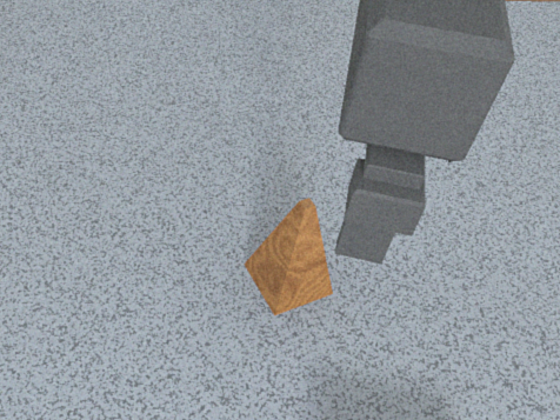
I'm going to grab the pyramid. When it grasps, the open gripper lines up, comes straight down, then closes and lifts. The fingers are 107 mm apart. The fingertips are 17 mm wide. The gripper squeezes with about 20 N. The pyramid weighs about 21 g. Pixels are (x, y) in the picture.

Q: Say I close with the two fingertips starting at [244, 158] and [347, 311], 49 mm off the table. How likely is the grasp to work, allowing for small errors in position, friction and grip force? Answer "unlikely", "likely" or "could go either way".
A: likely
